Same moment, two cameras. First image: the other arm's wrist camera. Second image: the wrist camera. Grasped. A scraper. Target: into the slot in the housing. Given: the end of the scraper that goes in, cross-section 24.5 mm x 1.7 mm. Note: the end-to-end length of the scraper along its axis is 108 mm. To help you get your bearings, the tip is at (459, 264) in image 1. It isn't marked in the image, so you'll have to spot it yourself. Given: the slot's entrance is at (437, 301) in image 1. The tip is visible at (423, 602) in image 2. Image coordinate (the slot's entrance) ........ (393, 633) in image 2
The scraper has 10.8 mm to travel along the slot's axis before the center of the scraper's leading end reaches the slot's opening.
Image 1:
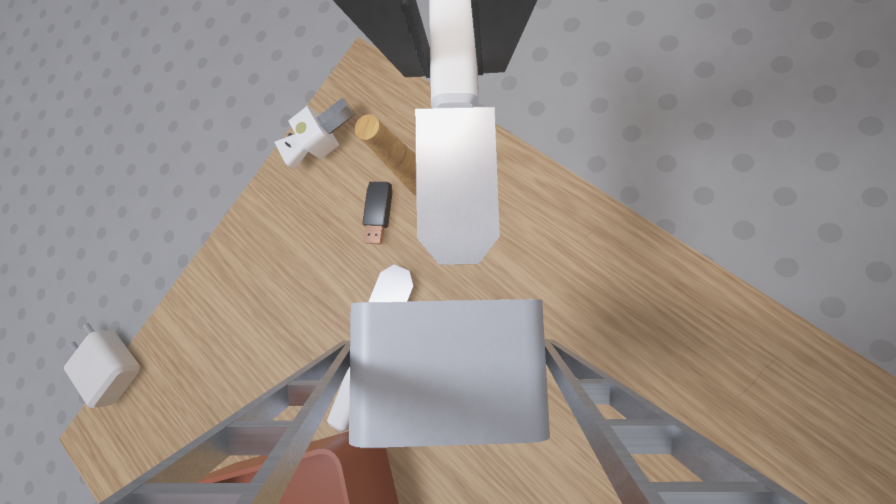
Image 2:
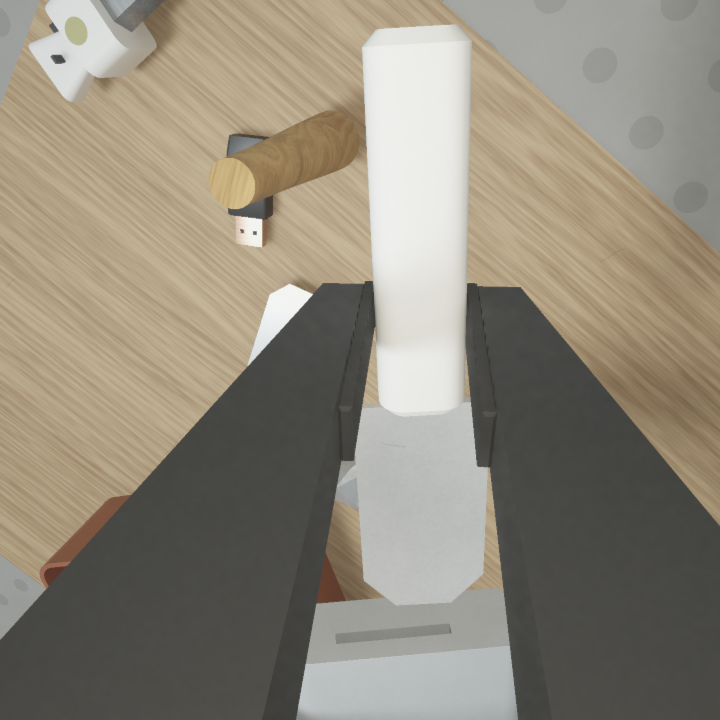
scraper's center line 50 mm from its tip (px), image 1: (454, 106)
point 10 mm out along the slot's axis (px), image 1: (436, 268)
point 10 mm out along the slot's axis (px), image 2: (391, 600)
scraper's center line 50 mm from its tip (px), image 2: (420, 397)
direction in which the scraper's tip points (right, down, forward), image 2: [0.05, 0.89, 0.44]
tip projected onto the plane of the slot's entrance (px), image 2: (423, 638)
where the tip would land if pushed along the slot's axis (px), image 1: (459, 301)
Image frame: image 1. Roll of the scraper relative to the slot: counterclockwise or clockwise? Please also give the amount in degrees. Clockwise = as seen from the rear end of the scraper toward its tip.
clockwise, 3°
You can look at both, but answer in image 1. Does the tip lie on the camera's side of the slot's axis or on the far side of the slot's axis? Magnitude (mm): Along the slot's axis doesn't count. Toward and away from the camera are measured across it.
camera's side, 1.6 mm
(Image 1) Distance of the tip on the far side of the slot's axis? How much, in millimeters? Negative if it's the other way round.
-1.6
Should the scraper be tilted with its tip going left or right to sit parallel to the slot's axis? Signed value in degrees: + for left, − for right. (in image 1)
0
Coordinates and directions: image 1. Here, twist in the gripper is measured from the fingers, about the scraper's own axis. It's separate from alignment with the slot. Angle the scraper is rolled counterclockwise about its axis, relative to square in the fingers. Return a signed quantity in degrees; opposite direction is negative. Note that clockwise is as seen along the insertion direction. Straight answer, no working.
7
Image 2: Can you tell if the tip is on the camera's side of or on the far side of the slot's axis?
camera's side
